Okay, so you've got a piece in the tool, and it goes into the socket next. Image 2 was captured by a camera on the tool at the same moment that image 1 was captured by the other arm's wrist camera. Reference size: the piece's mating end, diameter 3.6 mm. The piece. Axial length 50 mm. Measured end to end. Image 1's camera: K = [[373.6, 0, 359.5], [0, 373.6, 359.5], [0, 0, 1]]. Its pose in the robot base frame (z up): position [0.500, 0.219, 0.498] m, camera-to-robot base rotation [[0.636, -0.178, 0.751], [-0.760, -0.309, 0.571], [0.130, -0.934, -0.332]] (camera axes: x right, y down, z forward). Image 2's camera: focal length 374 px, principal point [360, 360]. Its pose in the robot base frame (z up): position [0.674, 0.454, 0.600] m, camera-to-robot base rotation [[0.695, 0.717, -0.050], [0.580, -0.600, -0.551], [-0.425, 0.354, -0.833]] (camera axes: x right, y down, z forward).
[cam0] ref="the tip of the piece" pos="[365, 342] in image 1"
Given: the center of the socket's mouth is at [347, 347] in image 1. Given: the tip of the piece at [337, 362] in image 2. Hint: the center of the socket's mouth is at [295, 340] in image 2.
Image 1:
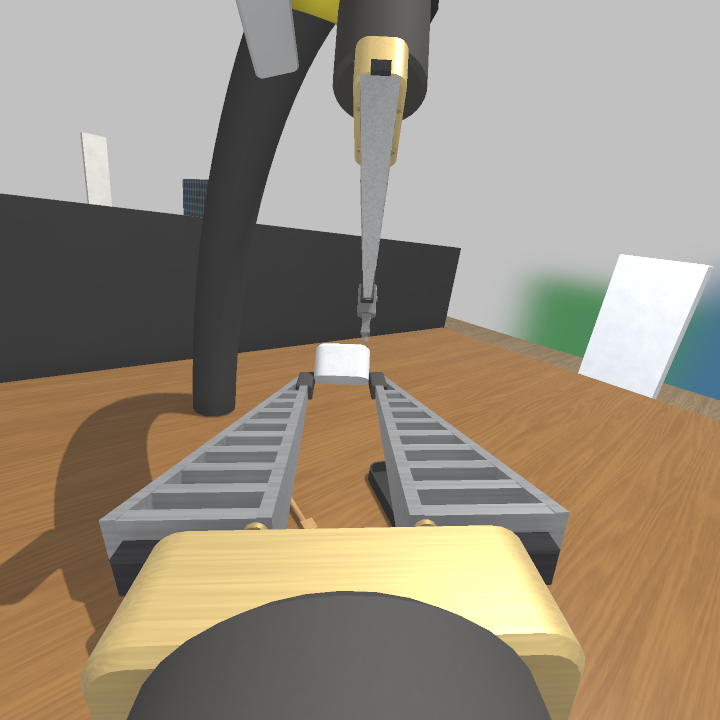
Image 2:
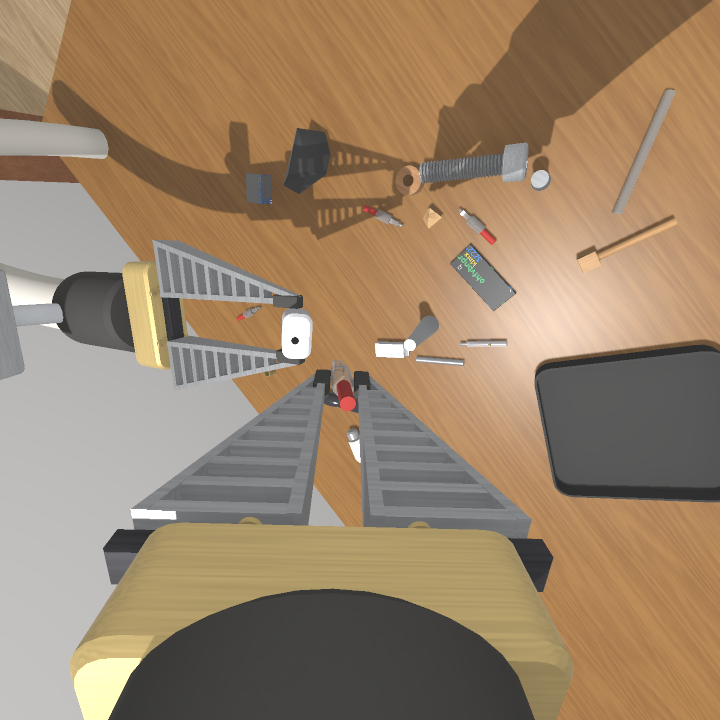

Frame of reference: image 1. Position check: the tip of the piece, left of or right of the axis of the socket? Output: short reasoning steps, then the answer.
Tip at [365, 342], socket at [347, 347]
Gap along the axis ≈ 11.4 mm
Pushed straight in, it lands at [364, 362]
Its miss has a component of 17.7 px right
Scale that way ≈ 1.97 px/mm
Offset = 17.7 / 1.97 = 9.0 mm
Answer: right
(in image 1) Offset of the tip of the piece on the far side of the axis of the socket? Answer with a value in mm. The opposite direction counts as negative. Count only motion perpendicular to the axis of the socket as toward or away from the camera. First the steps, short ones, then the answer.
Image 1: tip at [365, 342], socket at [347, 347]
Image 2: tip at [337, 362], socket at [295, 340]
Let g be the gap along the axis, d the offset away from image 1's camera, and s the offset to the right in image 1
s ≈ 9.0 mm
In image 1 it looks 3.7 mm out along the axis: 0.94 g - 0.33 d + 0.01 s = 3.7
In image 2 it looks 19.7 mm across the axis (right is positive): 0.99 d - 0.15 s = 19.7
Solving: g = 11.3 mm, d = 21.3 mm
Answer: +21.3
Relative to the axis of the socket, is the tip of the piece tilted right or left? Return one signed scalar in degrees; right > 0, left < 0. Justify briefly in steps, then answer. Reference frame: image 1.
Tip at [365, 342]
20 mm back along its center line: [366, 307]
If it were straight, that would be at [366, 308]
The difference has a component of 0.0 px right
At about 1.79 px/mm, that's 0.0 / 1.79 = 0.0 mm
Its tail end leans asin(0.0 / 20) = 0° that way
Answer: 0
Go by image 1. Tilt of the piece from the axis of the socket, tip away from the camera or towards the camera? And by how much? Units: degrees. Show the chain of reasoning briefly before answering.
Tip at [365, 342]
20 mm back along its center line: [366, 307]
If it were straight, that would be at [366, 308]
The difference has a component of 1.1 px towards the camera
At about 0.78 px/mm, that's 1.1 / 0.78 = 1.4 mm
Its tail end leans asin(1.4 / 20) = 4° that way, so its tip points away from the camera
Answer: 4° away
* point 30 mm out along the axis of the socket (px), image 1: [350, 291]
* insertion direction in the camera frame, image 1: [-0.05, 0.95, -0.31]
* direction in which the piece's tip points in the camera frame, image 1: [-0.05, 0.97, -0.24]
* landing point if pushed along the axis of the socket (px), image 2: [333, 355]
